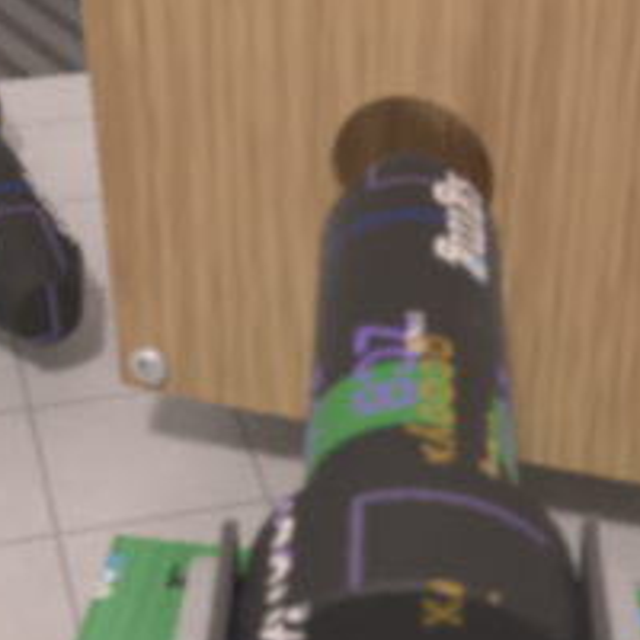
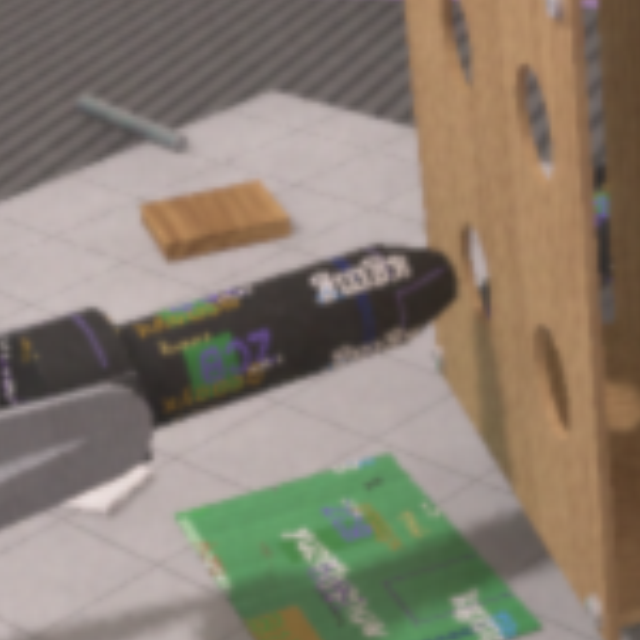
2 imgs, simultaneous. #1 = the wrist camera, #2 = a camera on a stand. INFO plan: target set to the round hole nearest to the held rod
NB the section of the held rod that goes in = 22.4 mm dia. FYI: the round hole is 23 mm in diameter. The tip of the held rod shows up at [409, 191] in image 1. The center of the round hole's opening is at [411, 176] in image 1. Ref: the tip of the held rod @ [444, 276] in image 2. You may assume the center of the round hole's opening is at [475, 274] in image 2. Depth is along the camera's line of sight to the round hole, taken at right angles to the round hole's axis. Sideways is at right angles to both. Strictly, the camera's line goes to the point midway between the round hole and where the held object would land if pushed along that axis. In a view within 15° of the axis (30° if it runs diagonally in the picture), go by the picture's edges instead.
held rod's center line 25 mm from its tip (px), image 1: [409, 298]
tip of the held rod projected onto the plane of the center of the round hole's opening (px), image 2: [477, 270]
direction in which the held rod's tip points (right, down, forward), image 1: [0.00, -0.68, 0.74]
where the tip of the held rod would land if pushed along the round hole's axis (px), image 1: [424, 165]
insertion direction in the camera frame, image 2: [0.95, -0.16, 0.26]
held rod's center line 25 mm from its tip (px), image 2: [341, 310]
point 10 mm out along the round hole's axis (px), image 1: [391, 212]
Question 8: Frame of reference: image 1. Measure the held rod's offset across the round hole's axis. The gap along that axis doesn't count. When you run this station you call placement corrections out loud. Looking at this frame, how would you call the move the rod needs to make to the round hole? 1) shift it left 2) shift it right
1
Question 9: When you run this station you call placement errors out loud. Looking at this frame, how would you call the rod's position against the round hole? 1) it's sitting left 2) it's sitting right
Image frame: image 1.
2
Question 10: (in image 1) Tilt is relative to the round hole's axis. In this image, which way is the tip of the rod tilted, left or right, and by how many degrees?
Left, 14 degrees
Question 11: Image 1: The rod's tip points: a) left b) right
a
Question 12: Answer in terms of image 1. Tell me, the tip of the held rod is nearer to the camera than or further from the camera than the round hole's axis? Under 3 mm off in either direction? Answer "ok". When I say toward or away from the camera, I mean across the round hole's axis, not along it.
ok
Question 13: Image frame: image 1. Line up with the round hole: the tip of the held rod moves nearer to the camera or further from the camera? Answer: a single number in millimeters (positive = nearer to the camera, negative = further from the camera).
-2
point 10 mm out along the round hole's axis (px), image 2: [431, 283]
